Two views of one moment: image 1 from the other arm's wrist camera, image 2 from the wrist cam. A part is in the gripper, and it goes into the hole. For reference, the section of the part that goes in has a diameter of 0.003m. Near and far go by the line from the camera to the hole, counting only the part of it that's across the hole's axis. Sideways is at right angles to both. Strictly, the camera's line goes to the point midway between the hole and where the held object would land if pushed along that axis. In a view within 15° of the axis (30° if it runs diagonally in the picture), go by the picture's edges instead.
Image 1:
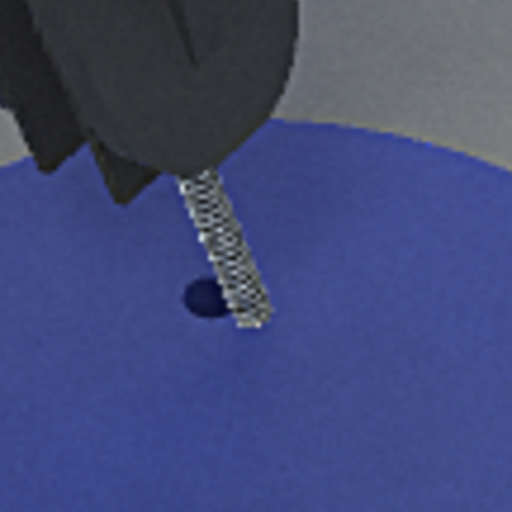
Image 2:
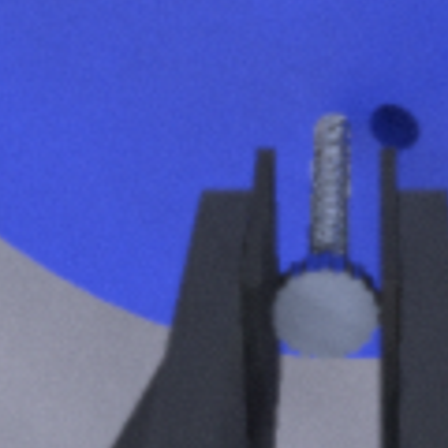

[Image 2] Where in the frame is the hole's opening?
(394, 127)
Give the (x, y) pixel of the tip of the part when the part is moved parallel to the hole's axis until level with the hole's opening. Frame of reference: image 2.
(339, 118)
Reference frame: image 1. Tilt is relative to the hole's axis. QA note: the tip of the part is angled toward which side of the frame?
Right
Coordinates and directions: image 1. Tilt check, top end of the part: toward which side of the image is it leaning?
Left
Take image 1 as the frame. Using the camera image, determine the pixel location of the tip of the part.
(255, 315)
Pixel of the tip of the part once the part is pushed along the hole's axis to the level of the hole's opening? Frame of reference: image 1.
(255, 328)
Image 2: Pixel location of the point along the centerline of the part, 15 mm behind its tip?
(329, 223)
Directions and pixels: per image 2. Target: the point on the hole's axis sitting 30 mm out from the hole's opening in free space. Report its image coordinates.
(255, 365)
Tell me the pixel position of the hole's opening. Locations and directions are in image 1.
(211, 297)
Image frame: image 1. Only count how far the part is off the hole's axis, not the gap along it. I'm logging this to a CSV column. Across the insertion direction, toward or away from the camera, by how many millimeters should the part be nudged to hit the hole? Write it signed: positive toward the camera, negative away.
-3
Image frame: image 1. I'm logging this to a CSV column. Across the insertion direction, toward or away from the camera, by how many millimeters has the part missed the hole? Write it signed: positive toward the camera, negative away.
3
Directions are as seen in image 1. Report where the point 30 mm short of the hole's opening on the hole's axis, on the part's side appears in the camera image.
(210, 11)
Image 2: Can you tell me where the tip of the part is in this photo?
(333, 128)
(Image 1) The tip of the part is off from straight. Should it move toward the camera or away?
away
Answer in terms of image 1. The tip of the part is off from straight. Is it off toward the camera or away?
toward
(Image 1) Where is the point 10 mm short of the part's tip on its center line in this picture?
(214, 218)
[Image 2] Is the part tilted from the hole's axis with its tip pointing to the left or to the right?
left
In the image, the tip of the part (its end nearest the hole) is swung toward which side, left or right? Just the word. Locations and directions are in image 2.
left
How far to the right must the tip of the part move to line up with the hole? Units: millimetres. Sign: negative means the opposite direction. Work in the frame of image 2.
4
